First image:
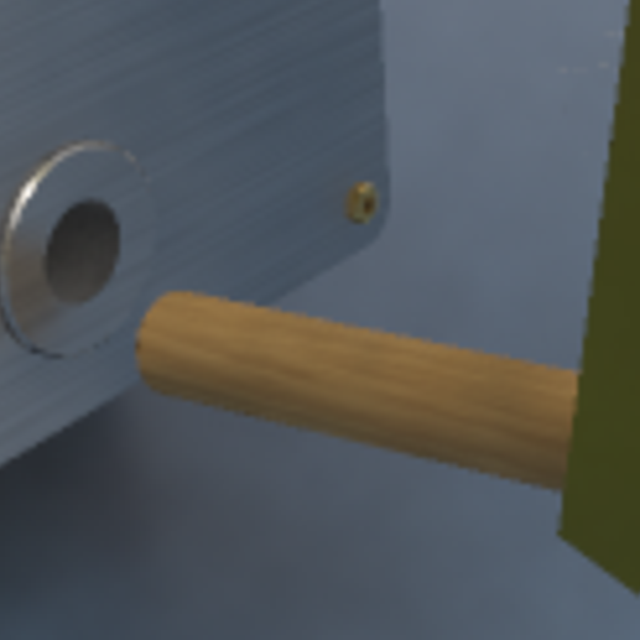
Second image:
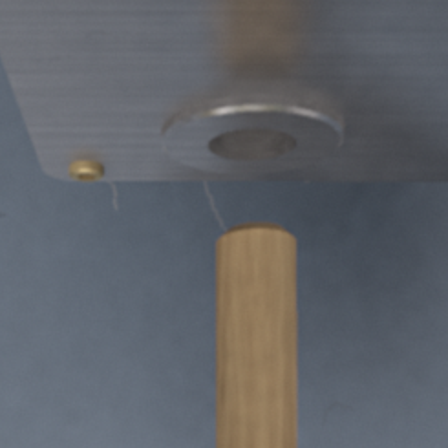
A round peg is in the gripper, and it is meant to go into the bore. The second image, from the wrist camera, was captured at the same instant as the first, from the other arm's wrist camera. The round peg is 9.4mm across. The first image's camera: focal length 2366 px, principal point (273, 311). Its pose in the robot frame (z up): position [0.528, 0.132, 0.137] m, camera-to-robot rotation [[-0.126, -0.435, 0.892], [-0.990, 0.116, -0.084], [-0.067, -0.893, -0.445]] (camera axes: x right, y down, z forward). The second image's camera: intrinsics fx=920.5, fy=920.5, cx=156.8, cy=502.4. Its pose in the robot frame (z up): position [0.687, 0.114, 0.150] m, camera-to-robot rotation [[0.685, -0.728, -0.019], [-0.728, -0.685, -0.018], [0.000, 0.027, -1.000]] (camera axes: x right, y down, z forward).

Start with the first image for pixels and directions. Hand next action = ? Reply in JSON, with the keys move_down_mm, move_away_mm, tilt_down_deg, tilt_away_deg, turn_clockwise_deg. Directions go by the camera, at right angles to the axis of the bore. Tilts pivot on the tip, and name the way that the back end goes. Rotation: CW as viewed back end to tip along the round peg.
{"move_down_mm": -5.4, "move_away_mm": -5.2, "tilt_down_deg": 4, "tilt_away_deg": 3, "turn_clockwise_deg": 0}
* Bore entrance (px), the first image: (83, 252)
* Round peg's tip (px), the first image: (162, 340)
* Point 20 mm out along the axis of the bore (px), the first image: (255, 305)
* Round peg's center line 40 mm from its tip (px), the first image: (534, 424)
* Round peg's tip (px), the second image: (255, 232)
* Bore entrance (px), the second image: (251, 145)
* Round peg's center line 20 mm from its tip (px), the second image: (256, 400)
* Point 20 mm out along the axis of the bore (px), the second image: (250, 328)
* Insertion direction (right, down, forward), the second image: [0.00, -1.00, -0.03]
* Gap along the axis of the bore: 7.5 mm
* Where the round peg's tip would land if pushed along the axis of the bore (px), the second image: (256, 167)
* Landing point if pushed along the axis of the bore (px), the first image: (101, 320)
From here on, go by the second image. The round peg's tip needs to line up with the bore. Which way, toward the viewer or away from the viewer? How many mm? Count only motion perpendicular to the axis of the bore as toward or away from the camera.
Toward, 7.5 mm
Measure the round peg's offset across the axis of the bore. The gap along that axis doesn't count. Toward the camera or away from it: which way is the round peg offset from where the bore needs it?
Away
